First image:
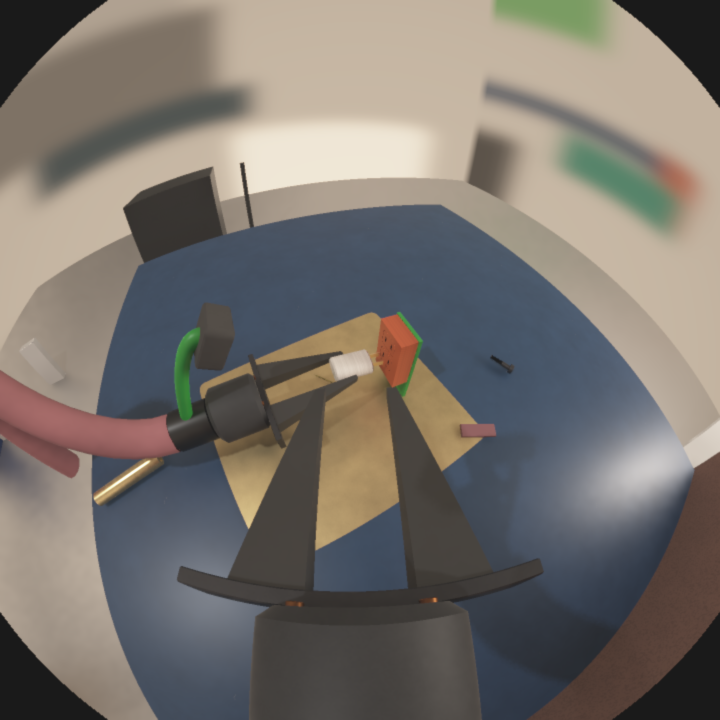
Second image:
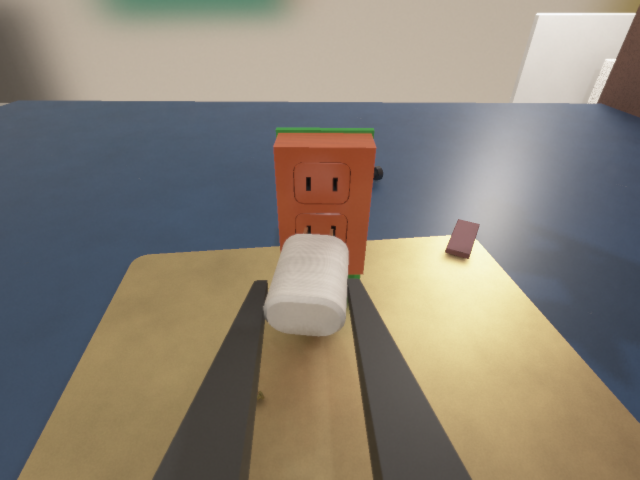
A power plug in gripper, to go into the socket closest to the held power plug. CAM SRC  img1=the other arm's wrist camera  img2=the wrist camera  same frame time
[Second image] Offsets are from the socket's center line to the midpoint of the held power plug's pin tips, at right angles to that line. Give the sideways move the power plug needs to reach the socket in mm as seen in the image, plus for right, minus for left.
+1.1 mm

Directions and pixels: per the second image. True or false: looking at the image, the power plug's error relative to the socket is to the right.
False

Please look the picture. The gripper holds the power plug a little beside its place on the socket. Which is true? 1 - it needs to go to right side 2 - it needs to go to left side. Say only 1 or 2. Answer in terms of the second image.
1

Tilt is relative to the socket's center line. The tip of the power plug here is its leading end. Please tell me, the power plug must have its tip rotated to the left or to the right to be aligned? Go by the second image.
To the left.

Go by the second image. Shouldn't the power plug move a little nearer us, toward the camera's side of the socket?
No

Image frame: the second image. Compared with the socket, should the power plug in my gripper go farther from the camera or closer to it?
It should go farther from the camera.

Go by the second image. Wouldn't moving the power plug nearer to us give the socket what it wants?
No
